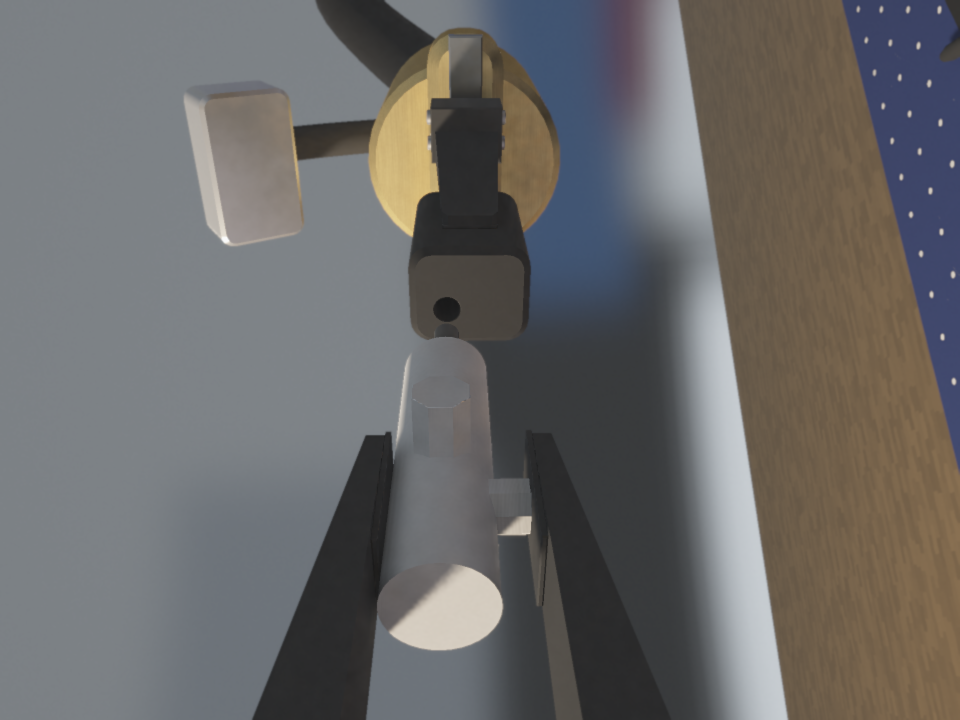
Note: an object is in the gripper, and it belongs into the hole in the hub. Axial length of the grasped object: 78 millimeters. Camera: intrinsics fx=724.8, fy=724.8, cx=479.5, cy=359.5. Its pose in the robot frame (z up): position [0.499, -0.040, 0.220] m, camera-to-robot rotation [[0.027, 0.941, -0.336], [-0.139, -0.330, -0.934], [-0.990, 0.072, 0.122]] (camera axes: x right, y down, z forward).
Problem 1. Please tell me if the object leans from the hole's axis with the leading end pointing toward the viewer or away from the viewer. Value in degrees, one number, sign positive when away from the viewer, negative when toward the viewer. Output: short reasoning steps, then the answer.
If it were straight, the object would be seen about 28° from end-on
It's seen about 28° from end-on
Its back end leans 28 - 28 = 0°
Answer: 0
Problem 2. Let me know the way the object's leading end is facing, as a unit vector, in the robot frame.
[-0.76, -0.64, 0.10]
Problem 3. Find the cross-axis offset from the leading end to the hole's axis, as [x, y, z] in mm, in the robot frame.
[0.1, -0.1, 0.0]
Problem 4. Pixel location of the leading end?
[446, 334]
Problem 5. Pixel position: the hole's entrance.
[447, 309]
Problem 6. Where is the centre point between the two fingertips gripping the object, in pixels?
[459, 462]
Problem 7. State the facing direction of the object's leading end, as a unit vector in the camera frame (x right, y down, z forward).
[-0.03, -0.50, 0.87]
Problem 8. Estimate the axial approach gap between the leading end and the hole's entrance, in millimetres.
13.1 mm
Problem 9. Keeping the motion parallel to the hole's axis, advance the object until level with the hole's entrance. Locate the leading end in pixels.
[447, 308]
